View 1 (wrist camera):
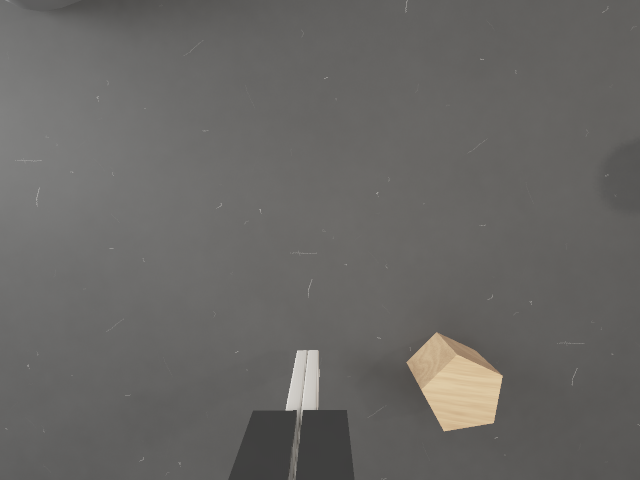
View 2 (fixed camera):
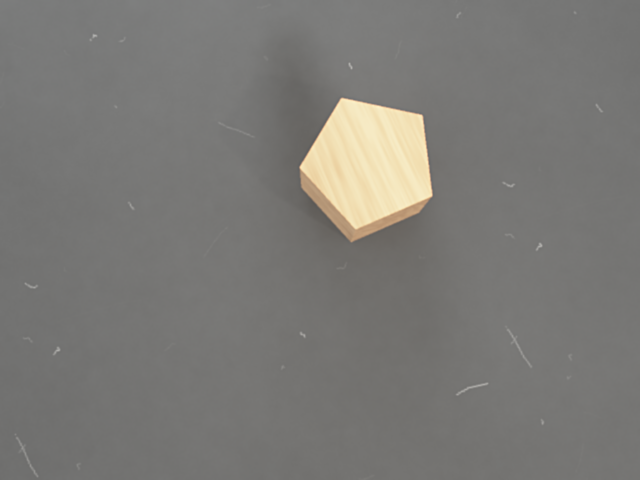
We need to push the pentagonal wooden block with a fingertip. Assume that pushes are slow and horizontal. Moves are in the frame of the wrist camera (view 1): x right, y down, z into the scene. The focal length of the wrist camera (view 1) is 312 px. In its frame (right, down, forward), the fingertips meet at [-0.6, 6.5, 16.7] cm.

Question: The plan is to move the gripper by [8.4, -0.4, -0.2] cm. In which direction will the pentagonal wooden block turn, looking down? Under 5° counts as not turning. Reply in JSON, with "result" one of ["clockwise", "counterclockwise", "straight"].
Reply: {"result": "clockwise"}

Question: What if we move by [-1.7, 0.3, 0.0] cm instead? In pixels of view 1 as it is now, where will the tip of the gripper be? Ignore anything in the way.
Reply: [276, 367]

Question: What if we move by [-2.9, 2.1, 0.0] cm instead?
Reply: [254, 400]
